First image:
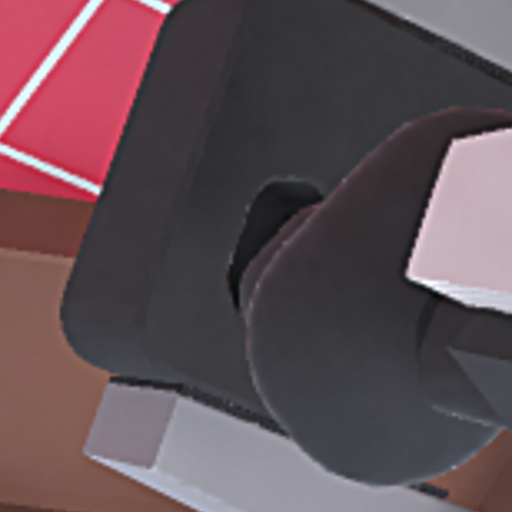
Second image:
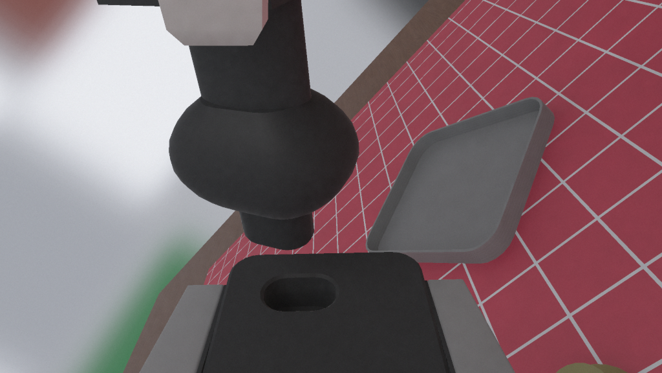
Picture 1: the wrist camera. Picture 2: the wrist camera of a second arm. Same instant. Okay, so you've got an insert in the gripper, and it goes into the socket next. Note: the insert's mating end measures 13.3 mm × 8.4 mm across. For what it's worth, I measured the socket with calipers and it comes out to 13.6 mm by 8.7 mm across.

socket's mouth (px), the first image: (283, 251)
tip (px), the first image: (298, 273)
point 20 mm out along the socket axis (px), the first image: (416, 255)
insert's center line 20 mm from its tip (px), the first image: (449, 300)
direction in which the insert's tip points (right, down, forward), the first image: [-0.40, -0.13, 0.90]
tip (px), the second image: (279, 232)
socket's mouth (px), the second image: (299, 291)
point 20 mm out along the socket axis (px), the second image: (293, 200)
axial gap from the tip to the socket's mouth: 10.6 mm
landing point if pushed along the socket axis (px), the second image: (283, 276)
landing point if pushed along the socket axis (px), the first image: (233, 270)

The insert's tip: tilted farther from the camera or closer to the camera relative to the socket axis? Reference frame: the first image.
closer

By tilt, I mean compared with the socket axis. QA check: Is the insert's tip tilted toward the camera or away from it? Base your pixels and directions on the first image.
The tip is tilted 2° toward the camera.

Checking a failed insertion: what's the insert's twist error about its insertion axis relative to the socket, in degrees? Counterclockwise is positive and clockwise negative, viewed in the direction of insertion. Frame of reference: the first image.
-24°

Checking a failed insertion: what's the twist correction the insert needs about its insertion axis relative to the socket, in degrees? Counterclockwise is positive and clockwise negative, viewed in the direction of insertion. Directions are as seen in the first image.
24°

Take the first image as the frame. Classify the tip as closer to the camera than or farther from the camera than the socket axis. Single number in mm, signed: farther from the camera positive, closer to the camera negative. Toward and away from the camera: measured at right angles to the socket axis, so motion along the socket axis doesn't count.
-5.0

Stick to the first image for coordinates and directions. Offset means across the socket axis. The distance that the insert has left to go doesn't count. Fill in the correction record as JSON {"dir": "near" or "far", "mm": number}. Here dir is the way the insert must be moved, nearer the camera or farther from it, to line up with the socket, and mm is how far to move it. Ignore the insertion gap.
{"dir": "far", "mm": 5.0}

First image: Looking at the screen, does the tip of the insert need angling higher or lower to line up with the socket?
Lower

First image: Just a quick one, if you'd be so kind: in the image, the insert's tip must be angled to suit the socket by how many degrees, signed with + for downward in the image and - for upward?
+4°

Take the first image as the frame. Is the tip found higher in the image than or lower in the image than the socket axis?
lower

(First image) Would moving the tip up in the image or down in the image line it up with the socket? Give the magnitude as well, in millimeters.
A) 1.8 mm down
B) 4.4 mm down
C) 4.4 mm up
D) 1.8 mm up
D

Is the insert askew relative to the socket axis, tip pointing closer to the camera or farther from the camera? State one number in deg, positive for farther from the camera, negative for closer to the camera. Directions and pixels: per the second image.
2

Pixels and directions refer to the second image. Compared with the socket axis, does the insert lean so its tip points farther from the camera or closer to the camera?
farther

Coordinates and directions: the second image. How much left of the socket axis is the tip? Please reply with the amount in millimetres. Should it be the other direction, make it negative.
2.8

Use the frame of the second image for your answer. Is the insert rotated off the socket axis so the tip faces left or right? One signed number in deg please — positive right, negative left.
4
